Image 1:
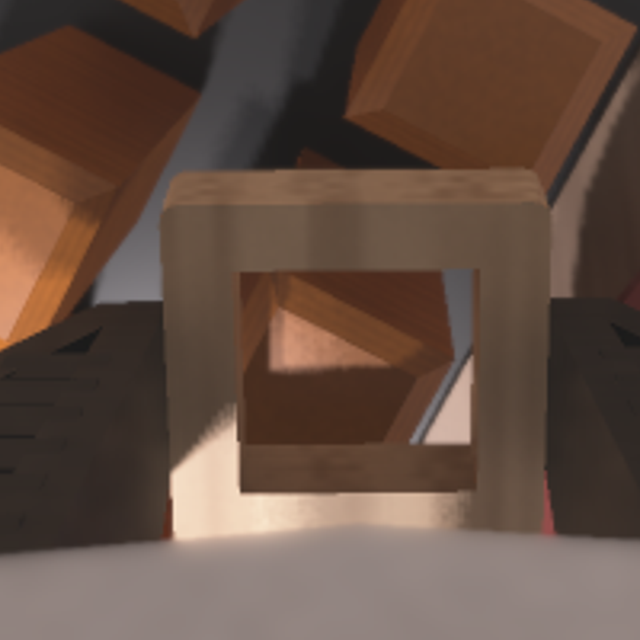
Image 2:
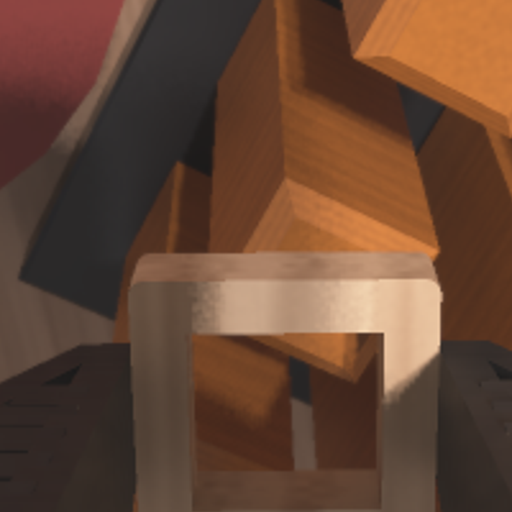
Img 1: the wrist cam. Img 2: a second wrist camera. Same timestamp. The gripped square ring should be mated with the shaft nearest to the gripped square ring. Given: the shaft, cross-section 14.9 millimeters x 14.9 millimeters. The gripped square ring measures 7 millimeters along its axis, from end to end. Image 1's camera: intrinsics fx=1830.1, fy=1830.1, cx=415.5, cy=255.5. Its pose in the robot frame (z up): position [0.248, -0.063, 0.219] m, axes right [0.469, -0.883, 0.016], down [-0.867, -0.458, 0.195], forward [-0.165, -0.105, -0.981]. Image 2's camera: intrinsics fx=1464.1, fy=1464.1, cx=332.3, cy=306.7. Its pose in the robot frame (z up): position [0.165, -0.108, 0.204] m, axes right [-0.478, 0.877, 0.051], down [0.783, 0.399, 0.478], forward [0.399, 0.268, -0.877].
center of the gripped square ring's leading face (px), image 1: (357,340)
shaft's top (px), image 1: (312,409)
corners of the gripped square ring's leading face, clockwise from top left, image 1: (169,169), (540,167), (531,498), (184,503)
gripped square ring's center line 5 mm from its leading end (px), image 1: (357,369)
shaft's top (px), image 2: (322,295)
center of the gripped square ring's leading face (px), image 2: (285,387)
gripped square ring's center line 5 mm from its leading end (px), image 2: (286,412)
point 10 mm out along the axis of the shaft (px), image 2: (328,355)
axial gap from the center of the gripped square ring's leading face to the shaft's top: 4.8 mm
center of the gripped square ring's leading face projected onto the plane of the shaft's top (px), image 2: (284,358)
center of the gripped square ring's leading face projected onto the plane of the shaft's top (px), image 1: (358,323)

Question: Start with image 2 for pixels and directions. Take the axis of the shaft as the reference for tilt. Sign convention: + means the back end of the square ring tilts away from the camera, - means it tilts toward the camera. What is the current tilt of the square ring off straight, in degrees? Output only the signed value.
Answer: -9

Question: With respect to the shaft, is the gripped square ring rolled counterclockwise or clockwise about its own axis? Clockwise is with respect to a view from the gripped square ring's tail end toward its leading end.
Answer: counterclockwise

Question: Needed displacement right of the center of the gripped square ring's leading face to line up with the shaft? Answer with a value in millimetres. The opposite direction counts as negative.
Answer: 3.6

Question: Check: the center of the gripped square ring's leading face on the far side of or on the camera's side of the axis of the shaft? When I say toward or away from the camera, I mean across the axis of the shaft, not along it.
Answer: far side

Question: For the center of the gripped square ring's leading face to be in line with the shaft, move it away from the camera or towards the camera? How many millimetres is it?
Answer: towards, 6.0 mm

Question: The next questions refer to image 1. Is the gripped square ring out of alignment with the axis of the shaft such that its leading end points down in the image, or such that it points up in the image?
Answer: up
